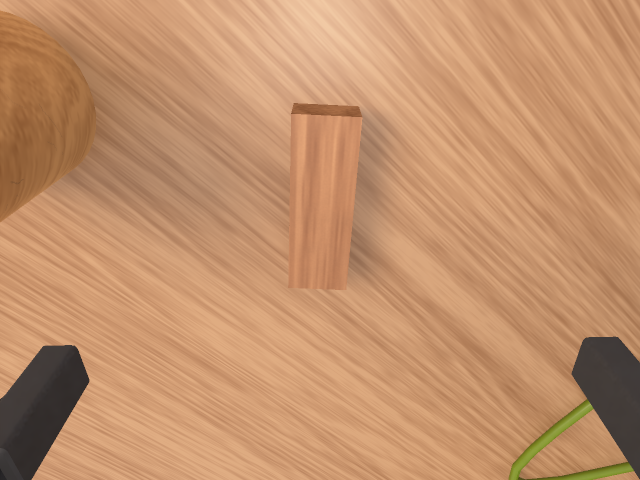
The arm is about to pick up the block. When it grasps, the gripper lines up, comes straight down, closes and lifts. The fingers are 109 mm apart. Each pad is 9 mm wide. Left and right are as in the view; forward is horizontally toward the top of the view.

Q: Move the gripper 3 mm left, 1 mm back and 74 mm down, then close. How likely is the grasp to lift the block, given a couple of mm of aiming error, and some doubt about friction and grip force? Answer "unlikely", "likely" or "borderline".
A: borderline

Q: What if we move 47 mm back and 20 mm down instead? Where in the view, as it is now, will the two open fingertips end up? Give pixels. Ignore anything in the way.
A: (152, 427) and (501, 422)

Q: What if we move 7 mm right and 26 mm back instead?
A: (136, 439) and (573, 433)

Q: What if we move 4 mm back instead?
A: (89, 376) and (571, 369)

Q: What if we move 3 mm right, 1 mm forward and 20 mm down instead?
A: (131, 304) and (550, 297)

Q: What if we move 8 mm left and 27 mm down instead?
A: (102, 291) and (498, 284)

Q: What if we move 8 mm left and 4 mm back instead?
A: (53, 376) and (533, 369)
